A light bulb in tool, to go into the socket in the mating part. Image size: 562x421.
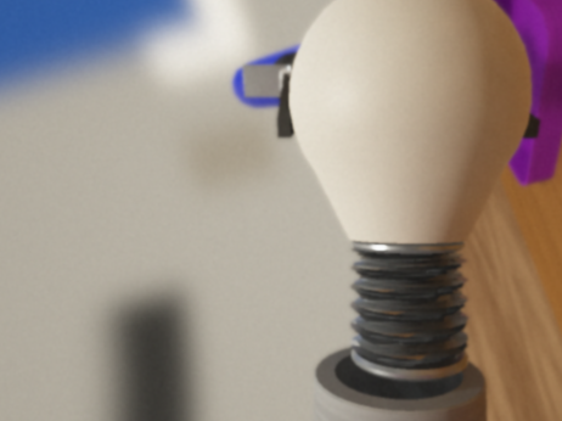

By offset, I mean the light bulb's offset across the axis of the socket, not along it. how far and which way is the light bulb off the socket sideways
2.4 mm right
